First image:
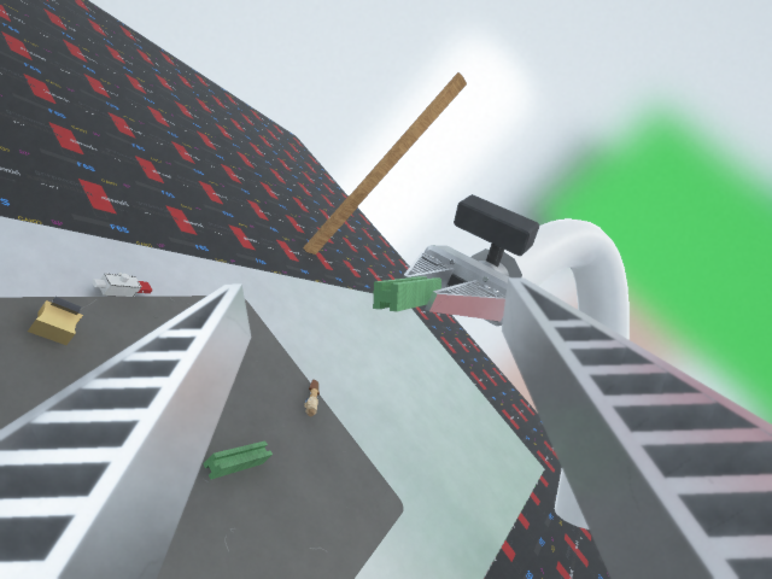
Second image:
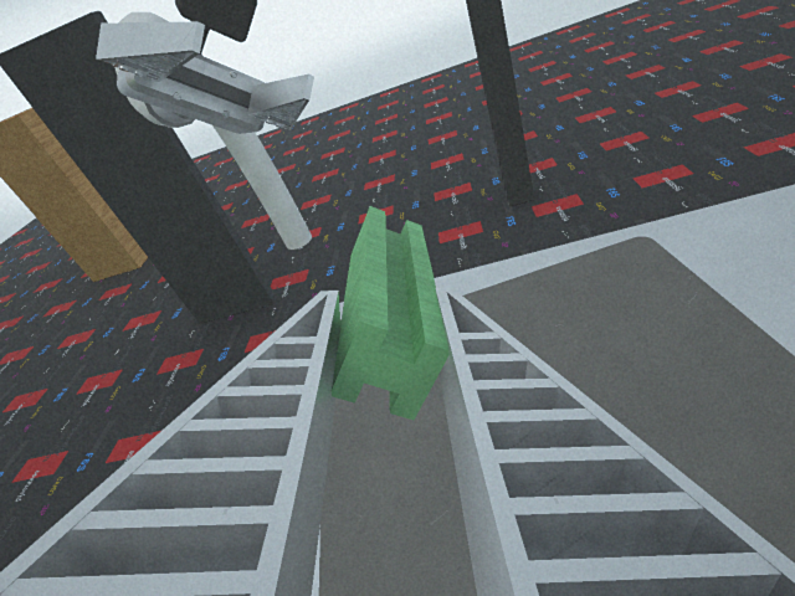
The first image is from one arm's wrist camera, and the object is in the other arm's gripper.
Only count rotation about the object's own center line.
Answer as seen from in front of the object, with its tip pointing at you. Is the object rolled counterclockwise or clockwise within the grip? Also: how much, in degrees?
22.6° counterclockwise
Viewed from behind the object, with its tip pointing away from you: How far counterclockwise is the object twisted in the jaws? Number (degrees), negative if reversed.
-22.6
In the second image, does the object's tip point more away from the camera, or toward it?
away
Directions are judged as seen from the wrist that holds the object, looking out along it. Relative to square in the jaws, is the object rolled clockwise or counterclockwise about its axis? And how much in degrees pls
22.6° clockwise
